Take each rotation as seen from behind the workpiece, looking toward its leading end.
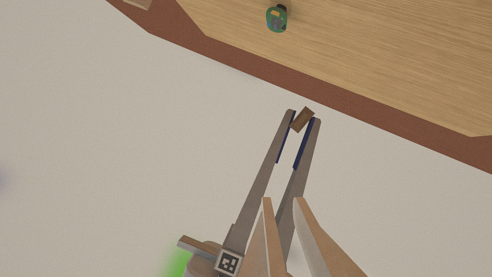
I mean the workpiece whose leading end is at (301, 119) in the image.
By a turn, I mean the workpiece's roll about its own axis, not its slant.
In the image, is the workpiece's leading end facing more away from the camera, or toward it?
Toward
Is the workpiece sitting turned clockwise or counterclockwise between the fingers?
Counterclockwise
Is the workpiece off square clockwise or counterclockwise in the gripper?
Counterclockwise
